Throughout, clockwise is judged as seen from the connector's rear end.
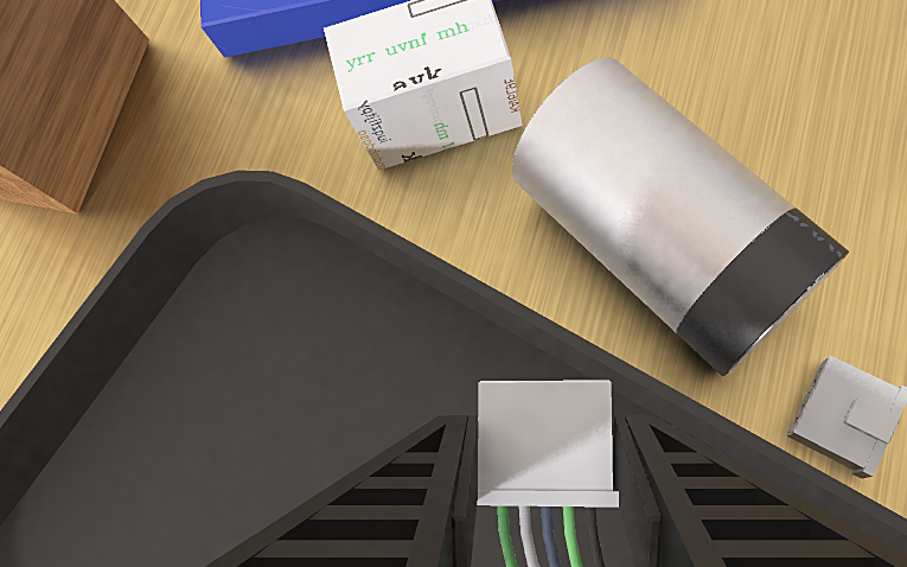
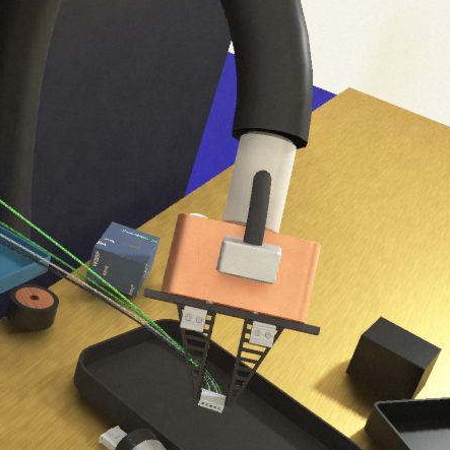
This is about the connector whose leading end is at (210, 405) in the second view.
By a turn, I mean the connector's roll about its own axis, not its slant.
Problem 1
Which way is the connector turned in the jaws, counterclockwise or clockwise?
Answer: counterclockwise
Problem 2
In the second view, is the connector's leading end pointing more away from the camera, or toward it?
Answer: toward
